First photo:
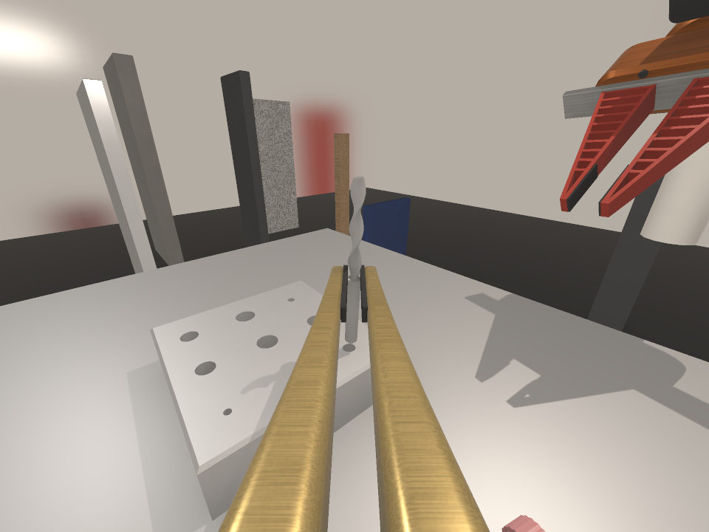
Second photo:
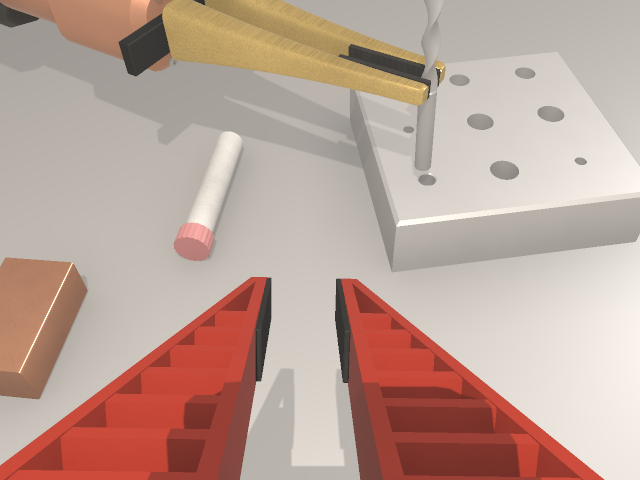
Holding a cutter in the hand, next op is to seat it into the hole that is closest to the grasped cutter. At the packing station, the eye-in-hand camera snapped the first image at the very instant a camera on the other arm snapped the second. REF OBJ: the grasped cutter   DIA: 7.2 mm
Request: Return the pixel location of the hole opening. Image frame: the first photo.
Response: (349, 347)

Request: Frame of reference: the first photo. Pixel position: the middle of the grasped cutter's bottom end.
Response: (350, 339)

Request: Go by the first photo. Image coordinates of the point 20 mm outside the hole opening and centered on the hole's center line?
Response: (349, 319)

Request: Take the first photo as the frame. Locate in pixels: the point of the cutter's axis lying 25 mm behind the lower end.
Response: (352, 304)

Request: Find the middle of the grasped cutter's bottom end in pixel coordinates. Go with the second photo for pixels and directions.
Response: (422, 166)

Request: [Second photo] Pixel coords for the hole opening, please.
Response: (427, 179)

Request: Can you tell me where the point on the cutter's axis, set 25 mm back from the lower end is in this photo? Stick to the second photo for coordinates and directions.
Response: (425, 121)

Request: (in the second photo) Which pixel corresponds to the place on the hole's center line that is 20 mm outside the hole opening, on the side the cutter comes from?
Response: (431, 144)

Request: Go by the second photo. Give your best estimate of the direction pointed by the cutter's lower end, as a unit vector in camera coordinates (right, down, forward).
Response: [0.08, 0.65, 0.76]

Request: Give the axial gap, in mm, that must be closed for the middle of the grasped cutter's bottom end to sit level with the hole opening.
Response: 7 mm

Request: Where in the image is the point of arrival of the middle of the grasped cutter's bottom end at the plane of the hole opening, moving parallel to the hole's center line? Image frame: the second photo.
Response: (421, 178)

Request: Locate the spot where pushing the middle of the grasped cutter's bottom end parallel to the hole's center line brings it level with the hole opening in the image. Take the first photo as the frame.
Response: (350, 349)

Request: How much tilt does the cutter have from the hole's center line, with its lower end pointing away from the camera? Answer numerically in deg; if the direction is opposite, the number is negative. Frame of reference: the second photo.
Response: 1

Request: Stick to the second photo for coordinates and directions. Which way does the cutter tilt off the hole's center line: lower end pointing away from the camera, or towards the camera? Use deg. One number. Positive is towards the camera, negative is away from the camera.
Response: -1

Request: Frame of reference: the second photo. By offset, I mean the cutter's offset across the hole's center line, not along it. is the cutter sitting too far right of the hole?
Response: no

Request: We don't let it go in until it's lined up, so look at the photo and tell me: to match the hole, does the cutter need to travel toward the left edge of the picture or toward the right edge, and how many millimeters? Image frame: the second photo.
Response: Toward the right edge, 3 mm

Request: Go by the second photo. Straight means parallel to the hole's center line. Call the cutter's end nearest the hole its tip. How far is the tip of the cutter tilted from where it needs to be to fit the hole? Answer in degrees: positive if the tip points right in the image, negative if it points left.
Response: +3°

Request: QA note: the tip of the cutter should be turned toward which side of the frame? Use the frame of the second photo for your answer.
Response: Left
